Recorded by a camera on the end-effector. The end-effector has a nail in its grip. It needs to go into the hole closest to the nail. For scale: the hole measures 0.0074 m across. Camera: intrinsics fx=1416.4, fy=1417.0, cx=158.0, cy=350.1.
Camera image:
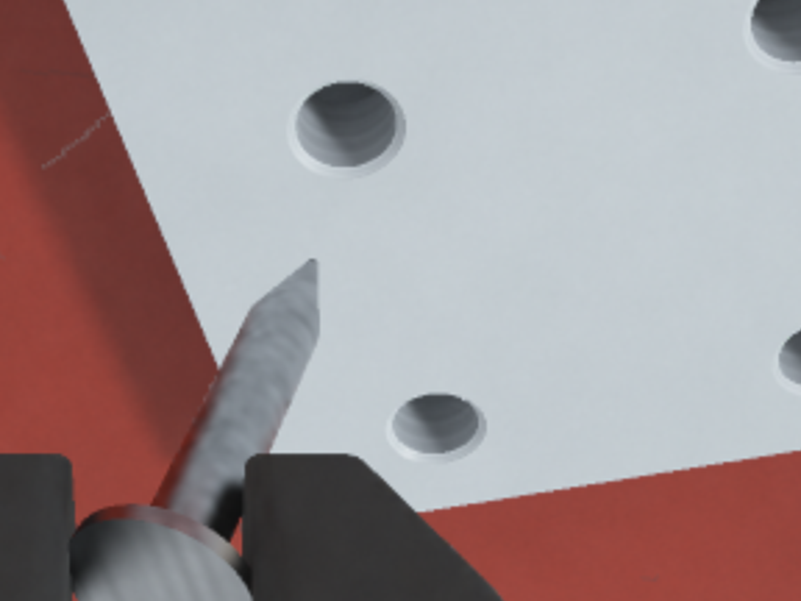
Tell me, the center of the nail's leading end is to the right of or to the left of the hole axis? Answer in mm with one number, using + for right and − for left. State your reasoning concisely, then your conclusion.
Tip at (313, 262), hole at (345, 130)
Gap along the axis ≈ 17.5 mm
Pushed straight in, it lands at (312, 111)
Its miss has a component of 32.7 px left
Scale that way ≈ 13.95 px/mm
Offset = 32.7 / 13.95 = 2.3 mm
Answer: -2.3
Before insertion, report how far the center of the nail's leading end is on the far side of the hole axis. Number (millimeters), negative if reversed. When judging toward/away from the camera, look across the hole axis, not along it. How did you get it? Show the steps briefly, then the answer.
Tip at (313, 262), hole at (345, 130)
Gap along the axis ≈ 17.5 mm
Pushed straight in, it lands at (312, 111)
Its miss has a component of 20.4 px to the near side
Scale that way ≈ 11.81 px/mm
Offset = 20.4 / 11.81 = 1.7 mm
Answer: -1.7
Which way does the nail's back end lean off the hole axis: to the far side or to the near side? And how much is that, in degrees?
Near side, 3°
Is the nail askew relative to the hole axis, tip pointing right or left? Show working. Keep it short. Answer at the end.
Tip at (313, 262)
20 mm back along its center line: (211, 479)
If it were straight, that would be at (313, 500)
The difference has a component of 102.2 px left
At about 19.07 px/mm, that's 102.2 / 19.07 = 5.4 mm
Its back end leans asin(5.4 / 20) = 16° that way, so its tip points right
Answer: Right
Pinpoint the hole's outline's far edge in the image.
(346, 172)
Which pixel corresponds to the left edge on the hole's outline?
(295, 132)
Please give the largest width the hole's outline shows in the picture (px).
102 px
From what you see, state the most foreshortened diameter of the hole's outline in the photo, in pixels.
85 px
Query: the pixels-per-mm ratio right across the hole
13.9
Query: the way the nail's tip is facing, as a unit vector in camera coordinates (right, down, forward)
[0.35, -0.61, 0.71]
